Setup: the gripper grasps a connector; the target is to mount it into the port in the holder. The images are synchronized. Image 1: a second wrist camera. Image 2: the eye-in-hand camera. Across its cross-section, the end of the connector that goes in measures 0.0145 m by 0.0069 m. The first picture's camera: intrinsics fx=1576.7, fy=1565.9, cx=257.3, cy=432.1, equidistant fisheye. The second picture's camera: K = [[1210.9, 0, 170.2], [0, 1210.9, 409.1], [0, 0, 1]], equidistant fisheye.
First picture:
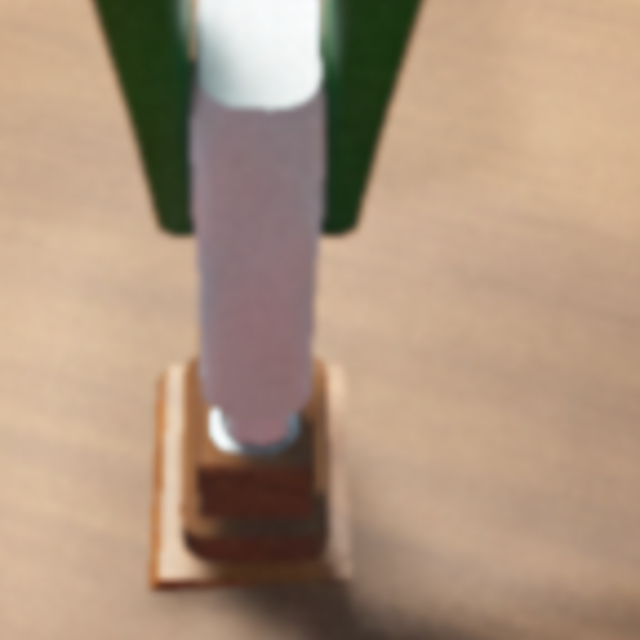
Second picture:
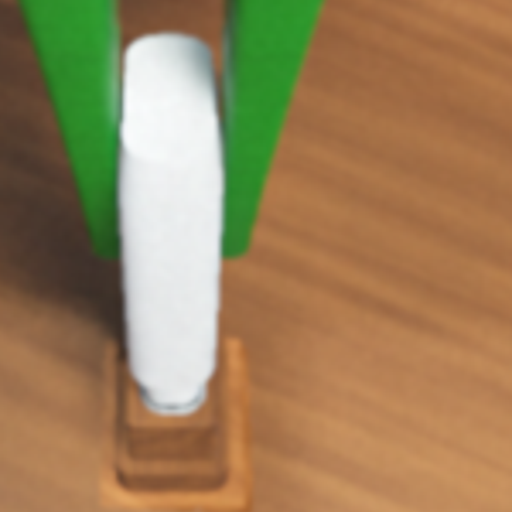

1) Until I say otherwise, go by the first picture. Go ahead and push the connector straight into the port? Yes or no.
Yes. It's lined up and straight, so slide it straight in.
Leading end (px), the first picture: [256, 386]
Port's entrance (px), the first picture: [255, 386]
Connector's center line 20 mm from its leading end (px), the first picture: [257, 262]
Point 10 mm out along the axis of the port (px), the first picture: [255, 327]
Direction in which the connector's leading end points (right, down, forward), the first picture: [0.00, 0.55, 0.84]
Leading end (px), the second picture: [171, 359]
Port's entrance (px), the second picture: [172, 360]
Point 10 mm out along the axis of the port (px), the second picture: [172, 318]
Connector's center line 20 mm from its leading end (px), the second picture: [171, 268]
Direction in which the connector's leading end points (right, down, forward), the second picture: [0.00, 0.51, 0.86]
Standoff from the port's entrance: 0.000 m
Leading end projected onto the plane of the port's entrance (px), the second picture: [171, 360]
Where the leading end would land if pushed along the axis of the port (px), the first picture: [256, 387]
